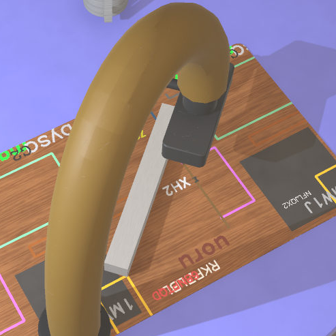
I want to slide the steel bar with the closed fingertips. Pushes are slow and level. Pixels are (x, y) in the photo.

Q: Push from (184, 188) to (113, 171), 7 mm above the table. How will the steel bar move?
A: It slides, and turns counterclockwise by about 25° (seen from above).
